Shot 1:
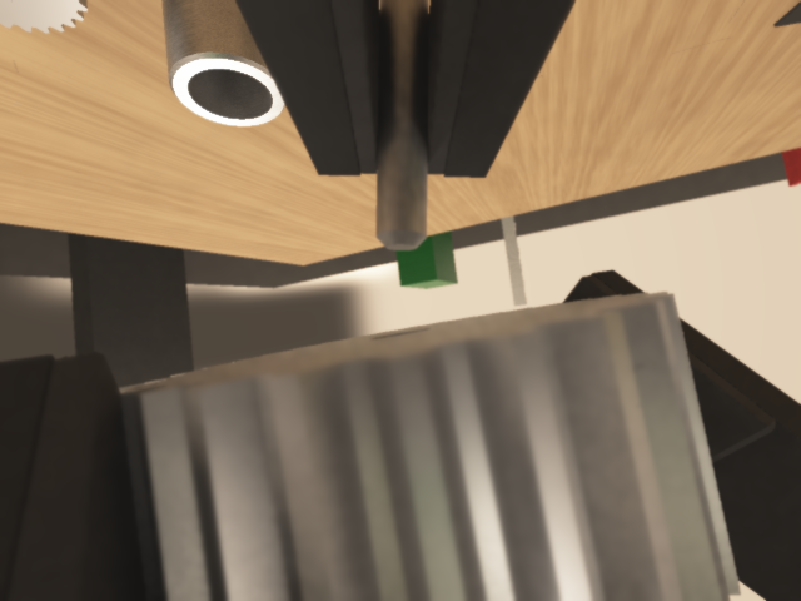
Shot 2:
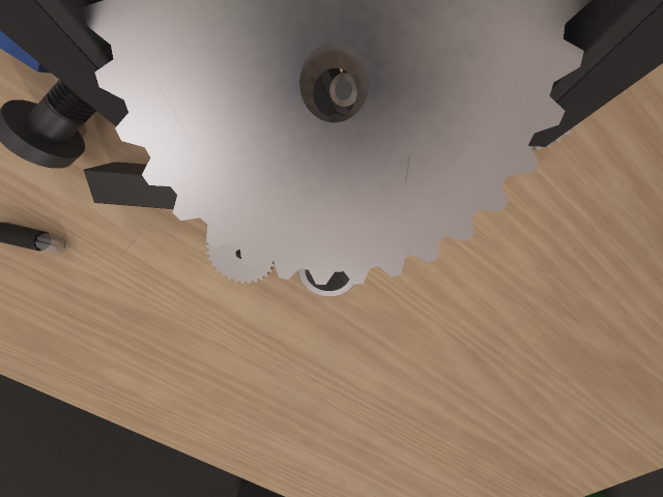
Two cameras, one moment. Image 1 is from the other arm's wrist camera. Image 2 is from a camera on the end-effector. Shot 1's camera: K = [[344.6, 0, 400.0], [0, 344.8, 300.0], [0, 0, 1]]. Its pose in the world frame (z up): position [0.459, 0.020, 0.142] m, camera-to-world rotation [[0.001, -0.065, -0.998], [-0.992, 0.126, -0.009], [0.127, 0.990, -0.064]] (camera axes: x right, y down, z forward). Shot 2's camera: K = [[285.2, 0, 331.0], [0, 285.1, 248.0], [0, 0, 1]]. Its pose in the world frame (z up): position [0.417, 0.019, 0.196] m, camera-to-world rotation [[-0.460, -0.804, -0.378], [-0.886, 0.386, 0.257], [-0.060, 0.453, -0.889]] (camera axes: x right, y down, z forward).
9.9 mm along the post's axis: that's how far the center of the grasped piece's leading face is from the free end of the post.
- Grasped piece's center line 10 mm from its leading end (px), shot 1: [415, 422]

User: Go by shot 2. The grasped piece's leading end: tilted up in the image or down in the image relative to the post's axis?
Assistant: Down

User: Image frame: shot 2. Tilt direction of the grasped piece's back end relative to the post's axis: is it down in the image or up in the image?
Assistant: Up

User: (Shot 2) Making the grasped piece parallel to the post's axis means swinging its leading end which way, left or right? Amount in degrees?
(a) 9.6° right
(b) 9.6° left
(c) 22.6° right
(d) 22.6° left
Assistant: a
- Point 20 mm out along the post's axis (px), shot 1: [398, 424]
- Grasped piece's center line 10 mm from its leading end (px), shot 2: [334, 90]
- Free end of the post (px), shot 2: [343, 90]
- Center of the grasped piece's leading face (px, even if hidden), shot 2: [334, 93]
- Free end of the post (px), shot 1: [401, 247]
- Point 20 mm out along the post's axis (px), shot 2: [322, 96]
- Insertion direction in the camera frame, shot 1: [0.01, -1.00, 0.06]
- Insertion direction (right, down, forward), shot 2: [0.18, -0.51, 0.84]

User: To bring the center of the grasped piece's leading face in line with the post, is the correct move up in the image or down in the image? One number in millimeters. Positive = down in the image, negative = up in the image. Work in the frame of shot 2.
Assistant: -0.1
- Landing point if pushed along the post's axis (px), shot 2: [343, 91]
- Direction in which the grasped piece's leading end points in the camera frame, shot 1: [-0.18, -0.98, 0.06]
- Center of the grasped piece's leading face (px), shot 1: [399, 334]
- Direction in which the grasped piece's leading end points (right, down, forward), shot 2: [0.01, -0.44, 0.90]
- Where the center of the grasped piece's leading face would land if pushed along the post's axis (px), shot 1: [400, 247]

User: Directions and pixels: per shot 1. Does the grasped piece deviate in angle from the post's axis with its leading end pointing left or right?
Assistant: Left
